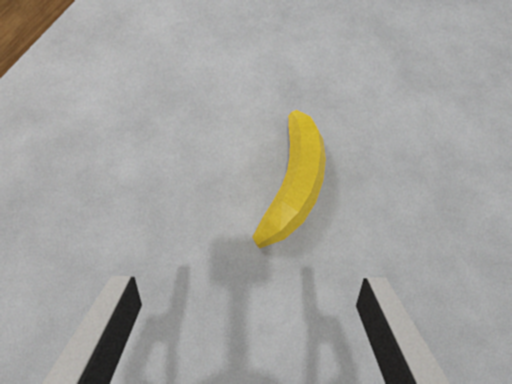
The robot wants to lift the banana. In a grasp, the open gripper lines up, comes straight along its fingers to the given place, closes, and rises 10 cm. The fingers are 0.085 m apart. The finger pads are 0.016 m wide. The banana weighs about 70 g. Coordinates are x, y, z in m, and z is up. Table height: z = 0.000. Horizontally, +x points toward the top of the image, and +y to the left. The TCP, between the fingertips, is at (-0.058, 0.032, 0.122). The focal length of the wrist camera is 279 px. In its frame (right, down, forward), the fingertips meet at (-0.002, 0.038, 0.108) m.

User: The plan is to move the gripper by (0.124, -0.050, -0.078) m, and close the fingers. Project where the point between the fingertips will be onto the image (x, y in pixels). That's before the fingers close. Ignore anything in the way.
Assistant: (312, 130)

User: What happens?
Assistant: The fingers miss it, and close on air.

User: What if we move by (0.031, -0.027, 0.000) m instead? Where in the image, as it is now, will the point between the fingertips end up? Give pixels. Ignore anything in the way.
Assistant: (313, 214)

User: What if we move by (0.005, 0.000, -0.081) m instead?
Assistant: (249, 286)

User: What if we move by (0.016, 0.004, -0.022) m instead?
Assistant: (242, 257)

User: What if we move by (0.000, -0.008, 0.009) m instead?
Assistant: (271, 290)

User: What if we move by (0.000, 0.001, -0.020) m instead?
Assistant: (246, 292)

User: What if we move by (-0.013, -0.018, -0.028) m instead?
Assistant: (287, 323)

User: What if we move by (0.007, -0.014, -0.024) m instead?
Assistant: (279, 276)

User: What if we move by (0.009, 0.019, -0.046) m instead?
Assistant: (214, 275)
